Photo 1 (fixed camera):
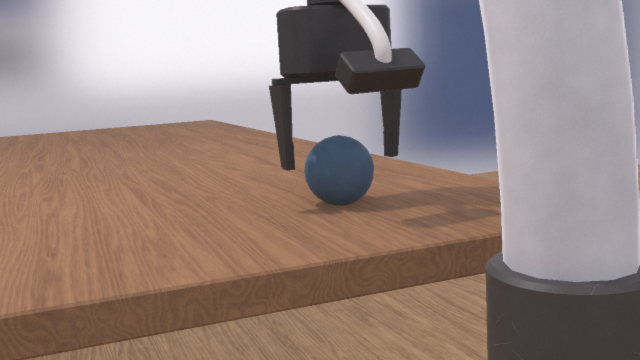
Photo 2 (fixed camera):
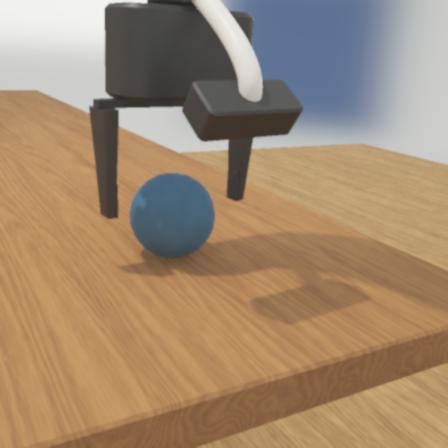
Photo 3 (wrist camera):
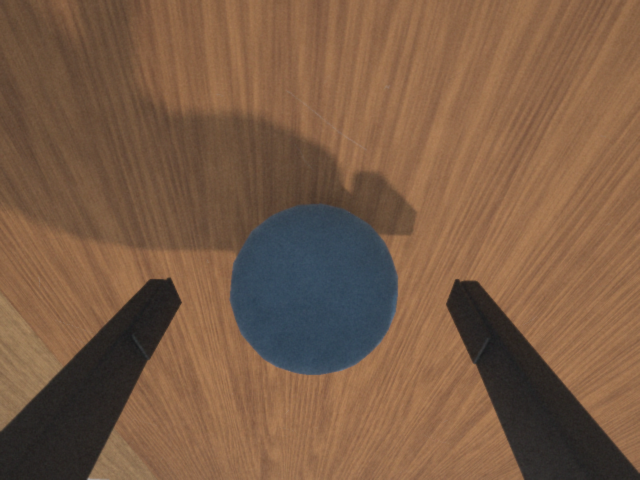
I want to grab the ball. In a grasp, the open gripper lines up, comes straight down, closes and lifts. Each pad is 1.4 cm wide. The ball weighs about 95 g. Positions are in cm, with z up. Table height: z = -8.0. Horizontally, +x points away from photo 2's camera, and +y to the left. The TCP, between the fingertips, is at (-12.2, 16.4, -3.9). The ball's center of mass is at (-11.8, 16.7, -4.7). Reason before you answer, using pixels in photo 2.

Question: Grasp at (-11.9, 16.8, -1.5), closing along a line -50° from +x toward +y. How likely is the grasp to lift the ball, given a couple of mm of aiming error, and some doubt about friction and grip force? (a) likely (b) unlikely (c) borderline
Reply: Open fingertips: (112, 184) and (224, 169)
Their height above the table: 6.5 cm
Way in: clear.
The fingers overlap it by 0.2 cm from their tips.
They meet a corner or a slope.
That's too steep for friction to hold.
Answer: b
